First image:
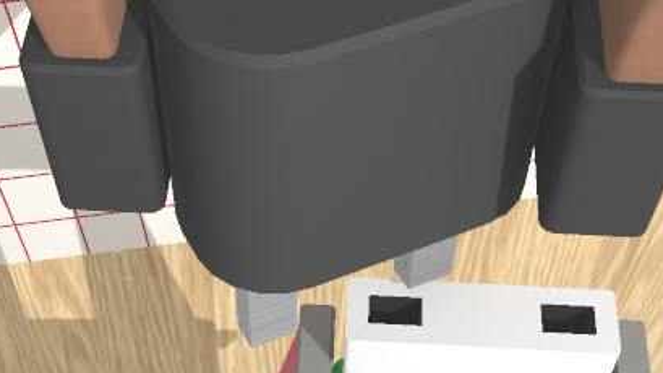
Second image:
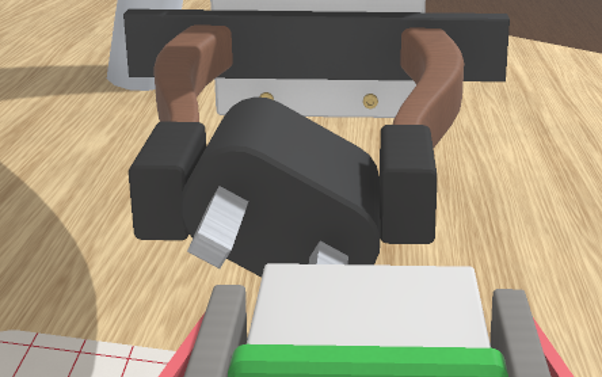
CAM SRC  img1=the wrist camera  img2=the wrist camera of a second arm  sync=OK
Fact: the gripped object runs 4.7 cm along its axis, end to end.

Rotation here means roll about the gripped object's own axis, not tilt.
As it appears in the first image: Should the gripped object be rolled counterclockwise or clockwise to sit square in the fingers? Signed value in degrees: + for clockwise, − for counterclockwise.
30
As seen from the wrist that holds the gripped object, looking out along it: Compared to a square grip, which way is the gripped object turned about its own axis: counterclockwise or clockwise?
counterclockwise
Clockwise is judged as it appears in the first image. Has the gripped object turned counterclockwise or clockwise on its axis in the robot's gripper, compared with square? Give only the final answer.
counterclockwise
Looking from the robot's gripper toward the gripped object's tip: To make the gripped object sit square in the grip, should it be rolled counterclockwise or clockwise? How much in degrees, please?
clockwise, 30°
